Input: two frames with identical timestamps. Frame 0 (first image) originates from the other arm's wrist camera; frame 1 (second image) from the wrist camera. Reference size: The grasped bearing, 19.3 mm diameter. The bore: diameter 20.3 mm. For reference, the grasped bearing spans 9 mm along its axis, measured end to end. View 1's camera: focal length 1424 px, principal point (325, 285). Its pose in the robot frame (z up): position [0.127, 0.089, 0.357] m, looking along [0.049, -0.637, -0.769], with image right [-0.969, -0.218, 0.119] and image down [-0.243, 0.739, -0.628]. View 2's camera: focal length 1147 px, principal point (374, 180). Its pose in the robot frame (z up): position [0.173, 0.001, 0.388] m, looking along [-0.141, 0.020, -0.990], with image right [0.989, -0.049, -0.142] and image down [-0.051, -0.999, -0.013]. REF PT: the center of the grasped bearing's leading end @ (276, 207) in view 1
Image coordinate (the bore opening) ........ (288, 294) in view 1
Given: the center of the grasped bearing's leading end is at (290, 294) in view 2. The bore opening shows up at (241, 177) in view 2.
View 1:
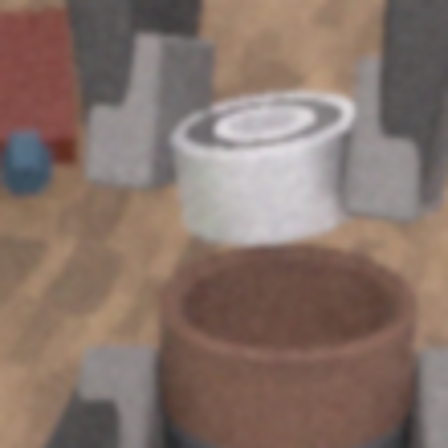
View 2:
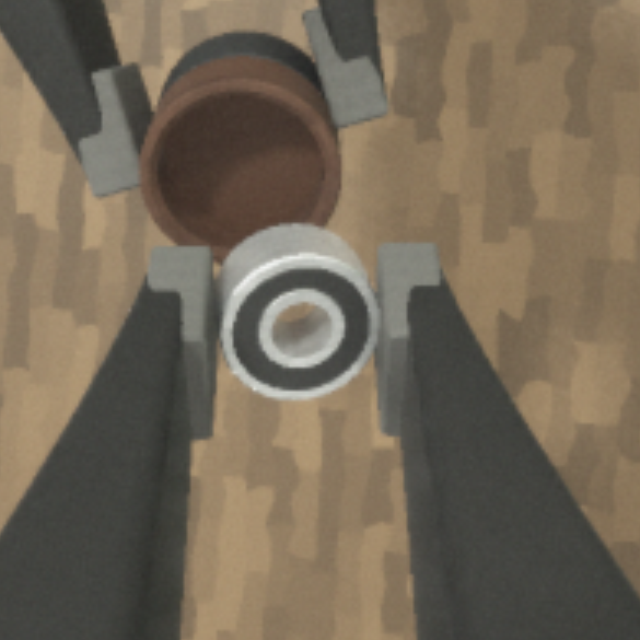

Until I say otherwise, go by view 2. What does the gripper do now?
Tilt the grasped bearing's back end 8° left, pivoting on its leading end. Shift the grasped bearing 0.007 m left and 0.015 m toward the camera. Then slide it straight in.
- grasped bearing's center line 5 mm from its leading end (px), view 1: (269, 161)
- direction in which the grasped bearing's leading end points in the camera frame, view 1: [0.12, 0.91, 0.40]
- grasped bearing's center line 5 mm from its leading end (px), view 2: (296, 313)
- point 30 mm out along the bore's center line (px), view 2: (228, 292)
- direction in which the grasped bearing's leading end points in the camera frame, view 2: [-0.21, -0.36, 0.91]
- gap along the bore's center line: 0.002 m
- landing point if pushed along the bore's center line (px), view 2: (290, 286)
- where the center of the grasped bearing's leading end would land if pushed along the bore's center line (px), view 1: (276, 227)
